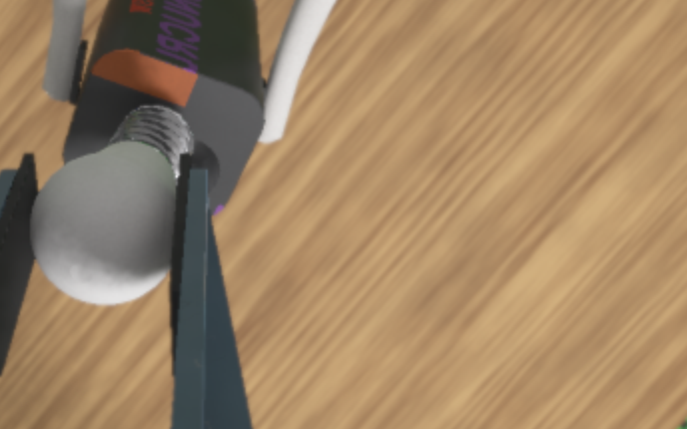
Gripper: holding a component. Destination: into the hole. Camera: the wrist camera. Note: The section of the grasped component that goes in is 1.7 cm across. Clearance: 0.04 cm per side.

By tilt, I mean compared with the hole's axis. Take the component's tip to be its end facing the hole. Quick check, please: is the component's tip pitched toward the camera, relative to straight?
Yes

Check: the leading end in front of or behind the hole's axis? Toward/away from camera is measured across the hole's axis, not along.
in front

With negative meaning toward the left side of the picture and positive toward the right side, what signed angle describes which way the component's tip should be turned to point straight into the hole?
-12°

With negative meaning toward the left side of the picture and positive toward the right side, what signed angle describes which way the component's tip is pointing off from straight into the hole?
+12°
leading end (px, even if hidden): (158, 136)
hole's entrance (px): (181, 170)
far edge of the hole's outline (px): (178, 201)
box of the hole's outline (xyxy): [143, 136, 220, 202]
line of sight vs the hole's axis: 32 deg
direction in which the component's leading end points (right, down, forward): [0.22, -0.51, 0.83]
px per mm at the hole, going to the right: 4.3
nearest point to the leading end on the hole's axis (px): (180, 182)
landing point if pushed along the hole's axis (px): (159, 124)
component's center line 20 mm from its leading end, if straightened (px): (152, 185)
